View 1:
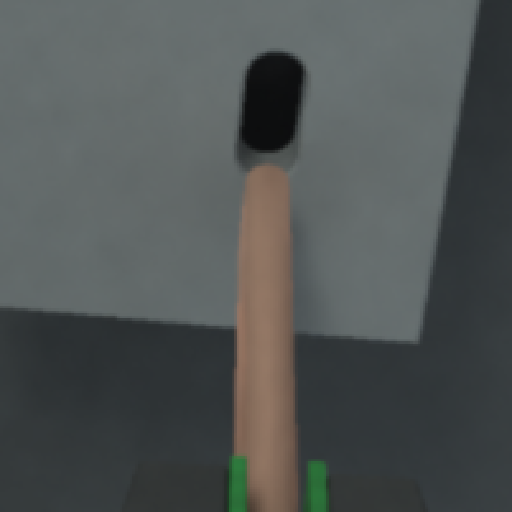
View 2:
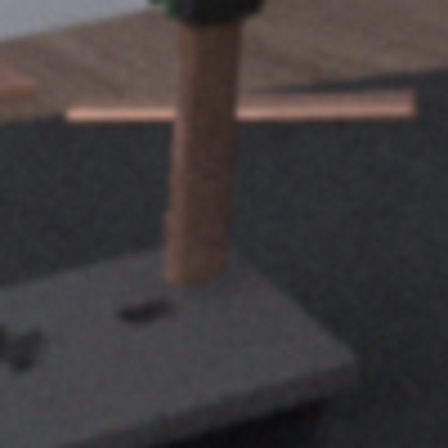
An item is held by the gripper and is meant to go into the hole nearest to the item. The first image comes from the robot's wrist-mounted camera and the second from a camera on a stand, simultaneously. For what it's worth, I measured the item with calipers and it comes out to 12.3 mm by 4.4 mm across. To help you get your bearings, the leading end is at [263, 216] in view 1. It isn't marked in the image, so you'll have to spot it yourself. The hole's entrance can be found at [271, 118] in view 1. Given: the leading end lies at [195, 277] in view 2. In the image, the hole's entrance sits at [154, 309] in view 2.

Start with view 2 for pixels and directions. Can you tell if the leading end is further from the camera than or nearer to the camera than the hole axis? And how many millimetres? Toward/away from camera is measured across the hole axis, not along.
Further, 4.9 mm
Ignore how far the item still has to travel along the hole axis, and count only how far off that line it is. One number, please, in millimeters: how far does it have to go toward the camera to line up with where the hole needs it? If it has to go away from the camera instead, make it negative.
+4.9 mm
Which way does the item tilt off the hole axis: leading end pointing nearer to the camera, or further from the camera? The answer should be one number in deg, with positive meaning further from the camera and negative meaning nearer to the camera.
0.0
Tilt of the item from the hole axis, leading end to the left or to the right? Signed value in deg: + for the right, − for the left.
0.0
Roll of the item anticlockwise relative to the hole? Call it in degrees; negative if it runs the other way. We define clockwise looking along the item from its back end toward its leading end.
1.1
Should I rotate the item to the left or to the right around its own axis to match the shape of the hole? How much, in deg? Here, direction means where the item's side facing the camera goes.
Left, 1.1 degrees
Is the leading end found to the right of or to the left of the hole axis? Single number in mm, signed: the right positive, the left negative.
7.1
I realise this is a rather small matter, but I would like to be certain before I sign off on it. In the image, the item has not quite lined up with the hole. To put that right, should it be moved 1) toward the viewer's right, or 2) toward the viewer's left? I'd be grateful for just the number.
2
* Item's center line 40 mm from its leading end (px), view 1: [264, 453]
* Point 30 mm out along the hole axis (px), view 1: [273, 273]
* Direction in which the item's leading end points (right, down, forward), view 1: [0.03, -0.56, 0.83]
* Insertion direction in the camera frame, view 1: [0.03, -0.56, 0.83]
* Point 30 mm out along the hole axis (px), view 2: [162, 164]
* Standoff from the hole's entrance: 4.3 mm
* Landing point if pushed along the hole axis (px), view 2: [193, 298]
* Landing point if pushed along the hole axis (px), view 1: [263, 195]
